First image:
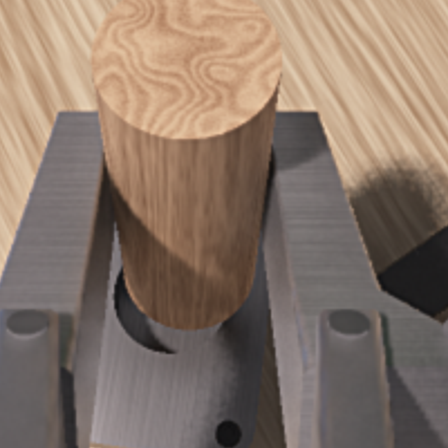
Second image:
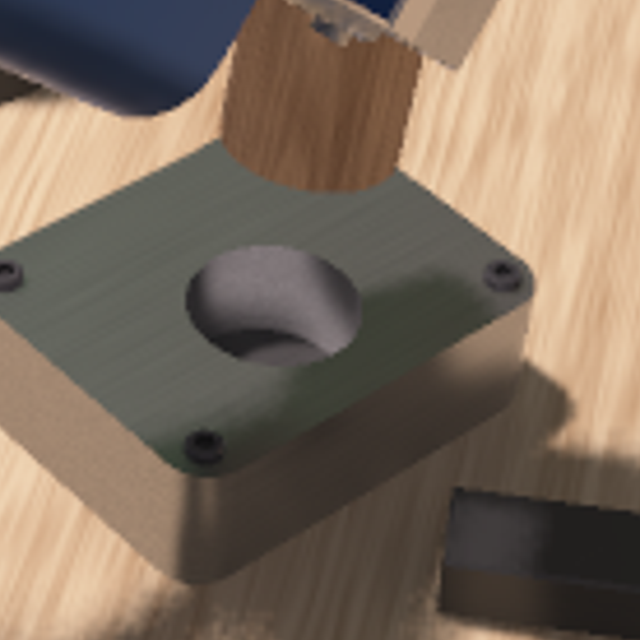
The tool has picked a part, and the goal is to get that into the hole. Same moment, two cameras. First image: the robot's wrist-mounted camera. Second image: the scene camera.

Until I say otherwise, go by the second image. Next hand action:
Swing the part's upper end 5° left and 7° to the near side, pivoting on its lower end. Move the part 2.2 mm left and 3.6 mm to the far side. Then push it straight in.
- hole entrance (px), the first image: (171, 295)
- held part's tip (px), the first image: (189, 267)
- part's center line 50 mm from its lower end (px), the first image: (187, 138)
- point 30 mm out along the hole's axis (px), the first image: (168, 262)
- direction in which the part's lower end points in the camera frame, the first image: [0.01, 0.50, 0.86]
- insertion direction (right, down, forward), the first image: [0.00, 0.37, 0.93]
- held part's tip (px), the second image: (309, 141)
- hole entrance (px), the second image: (274, 304)
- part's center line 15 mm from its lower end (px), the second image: (329, 45)
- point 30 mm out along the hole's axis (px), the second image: (292, 140)
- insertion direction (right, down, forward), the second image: [-0.06, 0.76, 0.64]
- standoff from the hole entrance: 33.1 mm
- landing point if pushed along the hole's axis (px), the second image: (287, 323)
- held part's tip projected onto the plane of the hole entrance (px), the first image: (189, 302)
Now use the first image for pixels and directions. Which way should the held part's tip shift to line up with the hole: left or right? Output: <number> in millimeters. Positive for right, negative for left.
-3.9
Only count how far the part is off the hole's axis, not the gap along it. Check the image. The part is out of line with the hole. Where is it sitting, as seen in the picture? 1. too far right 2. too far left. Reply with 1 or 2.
1
